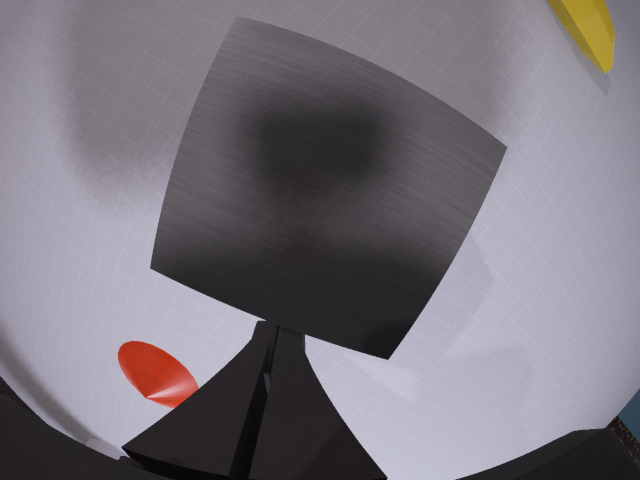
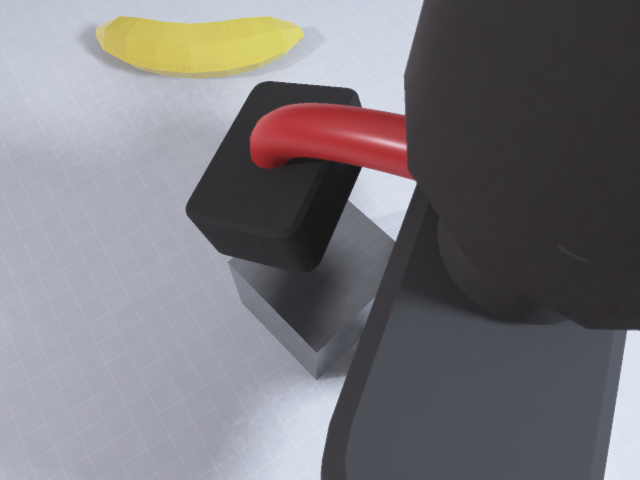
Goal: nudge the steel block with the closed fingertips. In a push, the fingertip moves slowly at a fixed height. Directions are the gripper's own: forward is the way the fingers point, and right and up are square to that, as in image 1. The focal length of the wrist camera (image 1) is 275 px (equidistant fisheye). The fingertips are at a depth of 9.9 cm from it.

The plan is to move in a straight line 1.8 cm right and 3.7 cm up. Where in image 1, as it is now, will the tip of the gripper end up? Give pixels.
[330, 243]

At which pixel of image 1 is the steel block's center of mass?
[320, 187]

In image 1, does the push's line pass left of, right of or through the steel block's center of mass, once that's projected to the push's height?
Right of it

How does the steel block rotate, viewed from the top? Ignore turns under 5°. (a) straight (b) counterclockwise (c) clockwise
b
